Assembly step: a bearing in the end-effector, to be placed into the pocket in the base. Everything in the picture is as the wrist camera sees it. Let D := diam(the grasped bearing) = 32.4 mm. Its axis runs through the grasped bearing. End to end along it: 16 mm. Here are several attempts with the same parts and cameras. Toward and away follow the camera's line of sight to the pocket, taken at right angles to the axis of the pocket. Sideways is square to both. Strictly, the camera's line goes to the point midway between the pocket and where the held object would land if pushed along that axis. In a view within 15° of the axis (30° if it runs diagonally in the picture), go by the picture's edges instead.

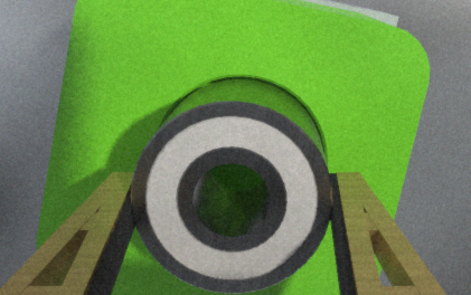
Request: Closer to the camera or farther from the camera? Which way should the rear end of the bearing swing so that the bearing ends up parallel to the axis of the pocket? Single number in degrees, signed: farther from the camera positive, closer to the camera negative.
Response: 0.0
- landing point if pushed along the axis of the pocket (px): (240, 160)
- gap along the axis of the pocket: 0.1 mm

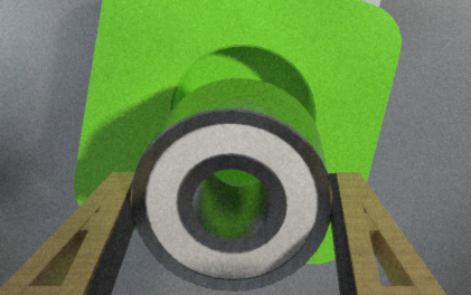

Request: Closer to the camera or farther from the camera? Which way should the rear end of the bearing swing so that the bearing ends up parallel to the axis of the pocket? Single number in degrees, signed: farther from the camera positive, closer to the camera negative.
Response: -2.7
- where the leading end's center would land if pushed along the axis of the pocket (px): (246, 124)
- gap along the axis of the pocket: 18.3 mm

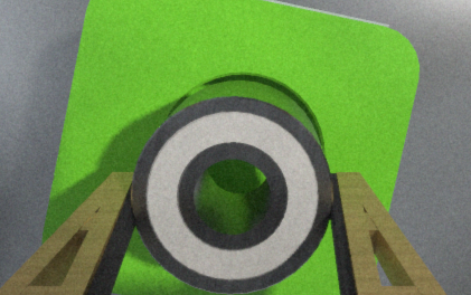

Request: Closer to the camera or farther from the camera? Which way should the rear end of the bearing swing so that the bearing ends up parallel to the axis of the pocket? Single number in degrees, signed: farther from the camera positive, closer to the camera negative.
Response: 0.0
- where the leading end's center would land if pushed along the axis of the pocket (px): (240, 155)
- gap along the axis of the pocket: 4.3 mm

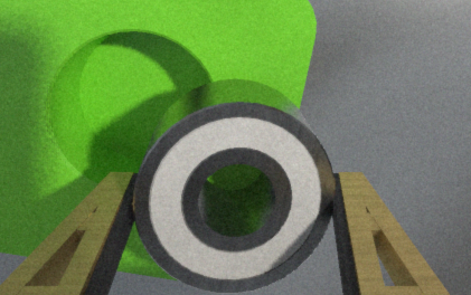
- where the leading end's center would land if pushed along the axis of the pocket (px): (234, 152)
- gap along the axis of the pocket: 4.1 mm

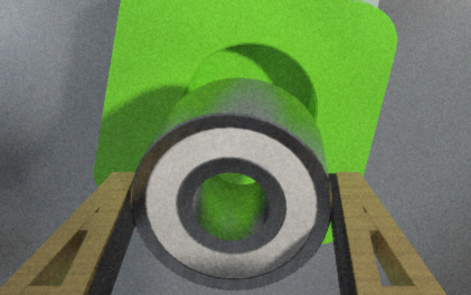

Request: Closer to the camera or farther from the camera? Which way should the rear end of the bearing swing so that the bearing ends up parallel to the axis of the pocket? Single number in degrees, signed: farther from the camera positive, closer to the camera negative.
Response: -4.2
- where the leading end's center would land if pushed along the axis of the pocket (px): (250, 109)
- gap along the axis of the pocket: 26.9 mm

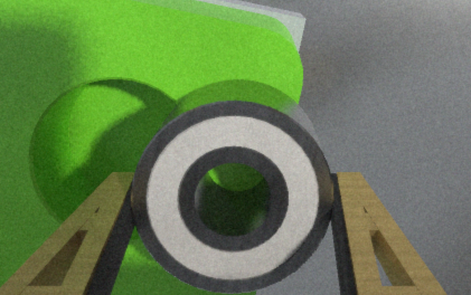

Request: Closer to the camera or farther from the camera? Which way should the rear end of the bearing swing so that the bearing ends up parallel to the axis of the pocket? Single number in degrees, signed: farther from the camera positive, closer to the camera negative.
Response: 0.9
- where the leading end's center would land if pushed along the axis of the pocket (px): (238, 159)
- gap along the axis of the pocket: 0.8 mm

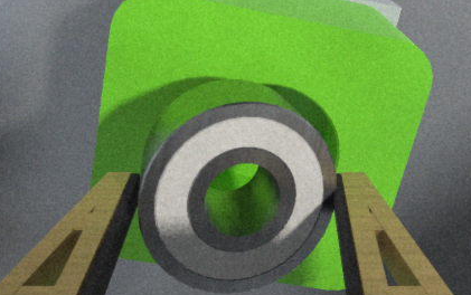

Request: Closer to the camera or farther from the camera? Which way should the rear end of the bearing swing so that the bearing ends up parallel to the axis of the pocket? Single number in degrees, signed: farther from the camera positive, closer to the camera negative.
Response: 9.4
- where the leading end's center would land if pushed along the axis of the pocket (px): (232, 131)
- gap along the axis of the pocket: 11.5 mm

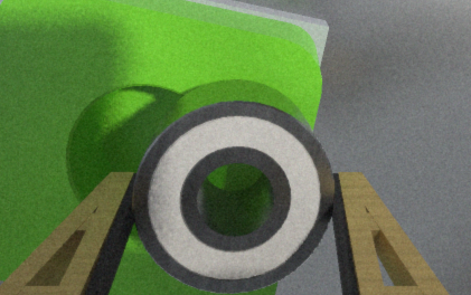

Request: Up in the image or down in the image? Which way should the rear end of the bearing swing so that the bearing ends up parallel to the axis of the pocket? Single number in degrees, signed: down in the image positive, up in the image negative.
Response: 0.0
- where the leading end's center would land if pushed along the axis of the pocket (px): (237, 151)
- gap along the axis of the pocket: 4.6 mm
